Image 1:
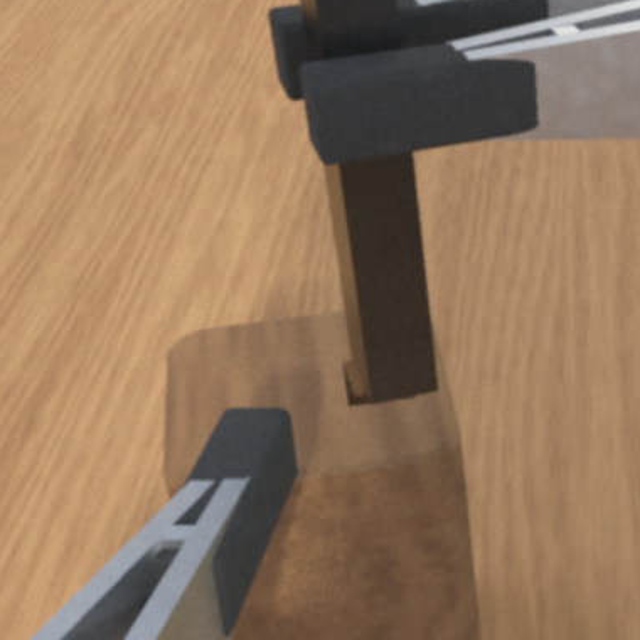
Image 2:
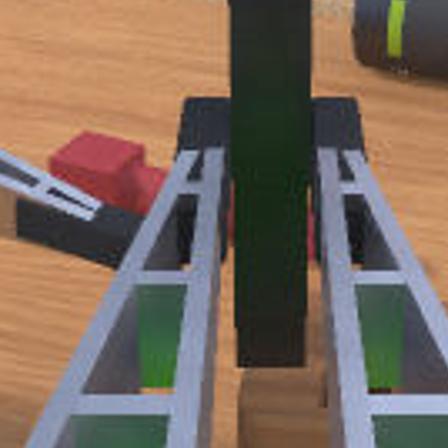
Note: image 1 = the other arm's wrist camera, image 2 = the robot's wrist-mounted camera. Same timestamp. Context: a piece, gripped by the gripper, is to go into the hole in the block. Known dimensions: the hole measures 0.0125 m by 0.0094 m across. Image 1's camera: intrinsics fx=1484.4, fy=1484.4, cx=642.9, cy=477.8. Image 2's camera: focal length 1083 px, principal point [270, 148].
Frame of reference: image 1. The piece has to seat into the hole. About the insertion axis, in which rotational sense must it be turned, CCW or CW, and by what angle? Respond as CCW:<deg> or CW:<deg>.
CW:8

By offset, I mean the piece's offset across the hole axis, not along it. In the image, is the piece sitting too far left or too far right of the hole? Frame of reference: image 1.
Right

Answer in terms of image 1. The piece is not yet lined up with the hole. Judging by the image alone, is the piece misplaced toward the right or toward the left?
Toward the right

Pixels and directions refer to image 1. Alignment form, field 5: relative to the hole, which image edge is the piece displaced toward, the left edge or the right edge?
Right edge

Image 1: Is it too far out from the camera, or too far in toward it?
Too far in toward the camera, 14.9 mm.

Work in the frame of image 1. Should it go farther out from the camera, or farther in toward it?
Farther out from the camera, 14.9 mm.

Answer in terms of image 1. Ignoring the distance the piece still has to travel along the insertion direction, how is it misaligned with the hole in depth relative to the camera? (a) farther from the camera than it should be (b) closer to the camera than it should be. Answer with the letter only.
b
